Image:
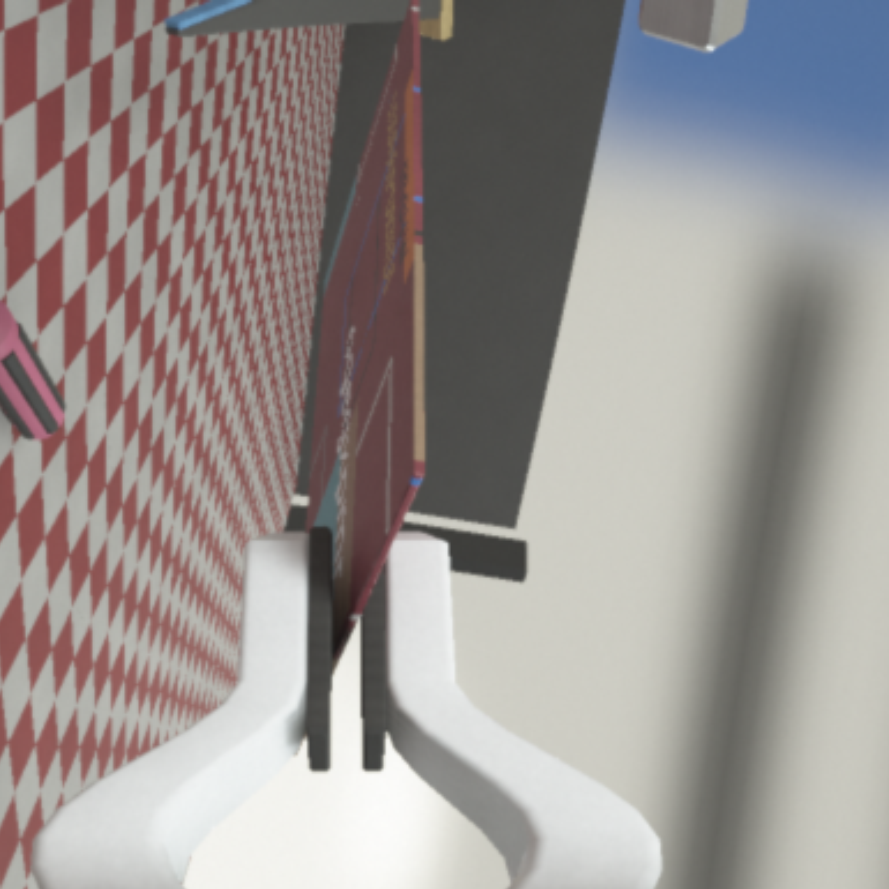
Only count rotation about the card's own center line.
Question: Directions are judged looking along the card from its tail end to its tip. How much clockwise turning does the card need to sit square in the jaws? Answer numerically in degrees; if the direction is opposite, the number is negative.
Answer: -13
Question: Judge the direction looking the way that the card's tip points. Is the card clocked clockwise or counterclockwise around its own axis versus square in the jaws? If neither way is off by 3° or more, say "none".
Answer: Clockwise
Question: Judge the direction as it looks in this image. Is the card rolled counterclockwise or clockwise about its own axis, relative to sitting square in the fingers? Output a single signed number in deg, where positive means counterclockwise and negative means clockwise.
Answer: -13
